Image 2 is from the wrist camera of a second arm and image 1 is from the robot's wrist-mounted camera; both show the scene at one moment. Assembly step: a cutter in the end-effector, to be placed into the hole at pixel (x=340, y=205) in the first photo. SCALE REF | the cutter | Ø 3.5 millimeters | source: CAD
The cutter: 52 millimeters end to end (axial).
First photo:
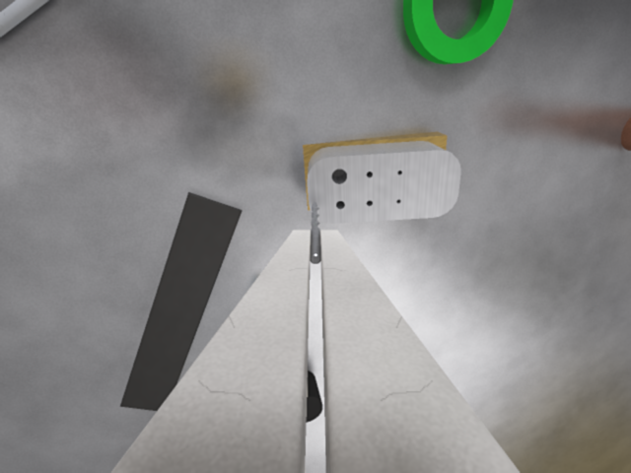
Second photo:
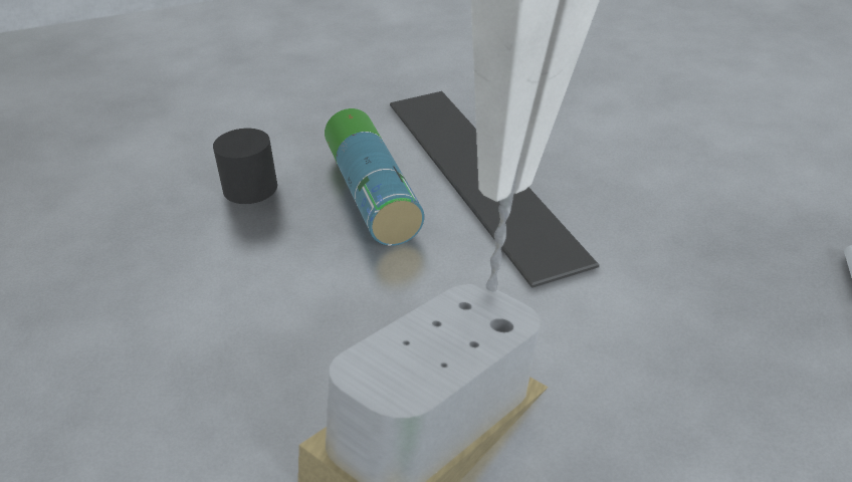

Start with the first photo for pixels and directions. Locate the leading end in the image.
[315, 205]

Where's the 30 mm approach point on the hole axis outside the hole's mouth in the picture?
[346, 231]

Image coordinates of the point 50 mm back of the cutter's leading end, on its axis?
[315, 256]

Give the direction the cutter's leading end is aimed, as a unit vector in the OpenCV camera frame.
[0.00, -0.40, 0.92]

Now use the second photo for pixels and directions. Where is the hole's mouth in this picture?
[465, 306]

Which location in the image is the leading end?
[490, 289]

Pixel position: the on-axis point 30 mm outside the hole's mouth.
[478, 214]

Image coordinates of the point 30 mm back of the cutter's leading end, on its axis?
[506, 200]

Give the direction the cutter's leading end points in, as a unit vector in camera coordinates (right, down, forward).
[-0.10, 0.86, 0.49]

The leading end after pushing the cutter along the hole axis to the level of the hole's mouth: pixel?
[490, 293]

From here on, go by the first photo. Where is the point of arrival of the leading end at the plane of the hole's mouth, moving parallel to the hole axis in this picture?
[315, 204]

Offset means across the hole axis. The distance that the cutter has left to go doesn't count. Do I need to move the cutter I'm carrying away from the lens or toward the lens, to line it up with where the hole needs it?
I need to move it away from the lens.

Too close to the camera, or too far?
Too close.

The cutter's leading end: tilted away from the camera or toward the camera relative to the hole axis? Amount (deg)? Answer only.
Away, 1°

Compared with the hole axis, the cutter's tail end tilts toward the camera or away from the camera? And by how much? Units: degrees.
Toward, 1°

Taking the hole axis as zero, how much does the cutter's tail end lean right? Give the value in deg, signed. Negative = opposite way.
0
